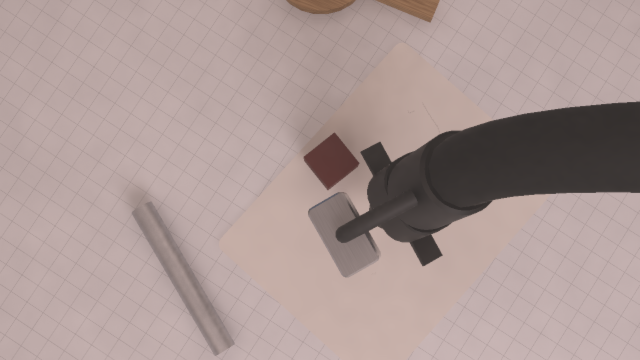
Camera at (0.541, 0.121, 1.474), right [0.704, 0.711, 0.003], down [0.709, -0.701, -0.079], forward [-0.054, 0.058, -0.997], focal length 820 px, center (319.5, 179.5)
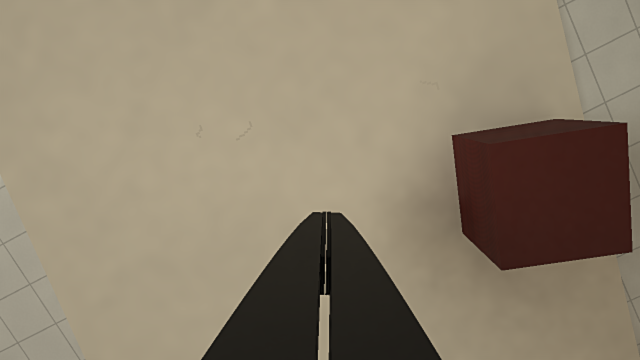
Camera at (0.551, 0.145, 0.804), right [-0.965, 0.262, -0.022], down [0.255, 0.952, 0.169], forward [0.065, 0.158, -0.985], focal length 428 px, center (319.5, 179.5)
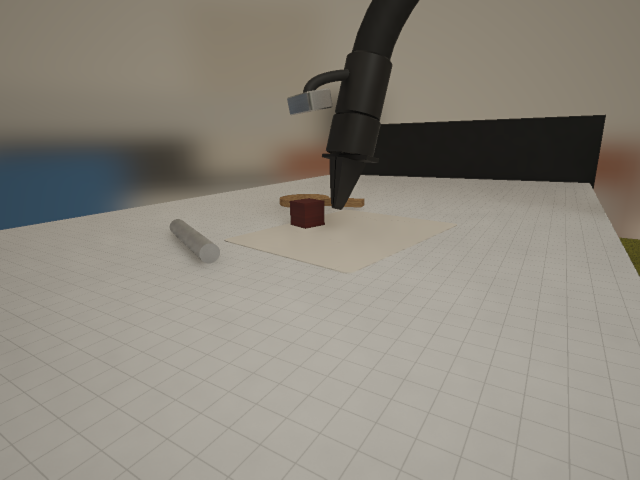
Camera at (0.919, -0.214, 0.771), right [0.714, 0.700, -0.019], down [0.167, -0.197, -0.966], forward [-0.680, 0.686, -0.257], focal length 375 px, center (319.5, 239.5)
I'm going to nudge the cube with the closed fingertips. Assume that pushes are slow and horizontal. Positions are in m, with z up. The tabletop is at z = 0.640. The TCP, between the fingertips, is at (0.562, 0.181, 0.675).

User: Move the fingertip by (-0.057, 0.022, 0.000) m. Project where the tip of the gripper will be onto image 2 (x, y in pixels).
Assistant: (520, 249)

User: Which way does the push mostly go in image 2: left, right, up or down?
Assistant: right

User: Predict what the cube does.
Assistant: It slides, and turns counterclockwise by about 20° (seen from above).

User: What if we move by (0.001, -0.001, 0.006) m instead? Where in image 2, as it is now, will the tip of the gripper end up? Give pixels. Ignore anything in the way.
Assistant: (321, 231)
